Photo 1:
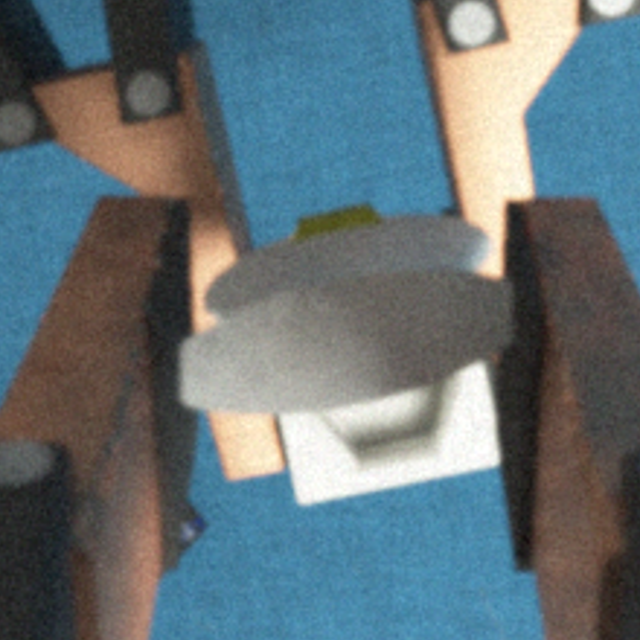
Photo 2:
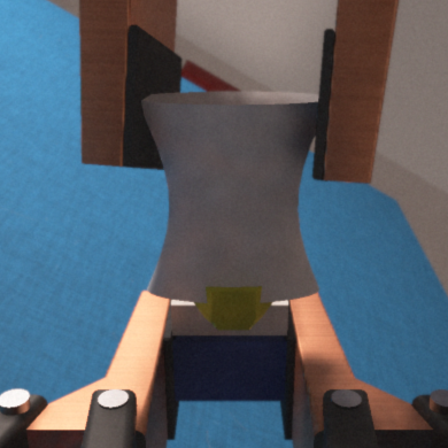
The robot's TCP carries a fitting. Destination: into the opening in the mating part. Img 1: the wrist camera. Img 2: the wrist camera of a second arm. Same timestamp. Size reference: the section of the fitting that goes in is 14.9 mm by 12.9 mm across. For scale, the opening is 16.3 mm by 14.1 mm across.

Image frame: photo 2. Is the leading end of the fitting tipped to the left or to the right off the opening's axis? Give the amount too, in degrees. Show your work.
Leading end at (233, 316)
30 mm back along its center line: (233, 157)
If it were straight, that would be at (233, 157)
The difference has a component of 0.0 px to the right
At about 6.17 px/mm, that's 0.0 / 6.17 = 0.0 mm
Its back end leans asin(0.0 / 30) = 0° that way
Final answer: 0°

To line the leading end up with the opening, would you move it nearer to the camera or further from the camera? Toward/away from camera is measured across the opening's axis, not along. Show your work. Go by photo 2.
Photo 2: leading end at (233, 316), opening at (229, 280)
Photo 1: leading end at (347, 263), opening at (381, 394)
Let g be the gap along the axis, d the offset away from photo 2's camera, and s the offset to the right in photo 2
s ≈ 0.7 mm
In photo 2 it looks -6.6 mm out along the axis: 0.89 g + 0.46 d = -6.6
In photo 1 it looks -13.9 mm out along the axis: 0.24 g + 0.96 d + 0.11 s = -13.9
Solving: g = 0.1 mm, d = -14.6 mm
Final answer: Further
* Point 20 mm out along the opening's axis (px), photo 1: (386, 446)
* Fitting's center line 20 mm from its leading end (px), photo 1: (347, 298)
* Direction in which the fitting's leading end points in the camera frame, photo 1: [0.03, -0.07, 1.00]
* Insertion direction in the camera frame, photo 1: [0.03, -0.07, 1.00]
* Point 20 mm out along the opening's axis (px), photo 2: (229, 187)
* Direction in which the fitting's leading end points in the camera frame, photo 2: [0.00, 0.91, 0.42]
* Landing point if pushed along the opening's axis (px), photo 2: (233, 317)
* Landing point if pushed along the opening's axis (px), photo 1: (347, 263)

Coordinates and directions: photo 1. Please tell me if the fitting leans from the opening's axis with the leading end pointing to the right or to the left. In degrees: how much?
0°
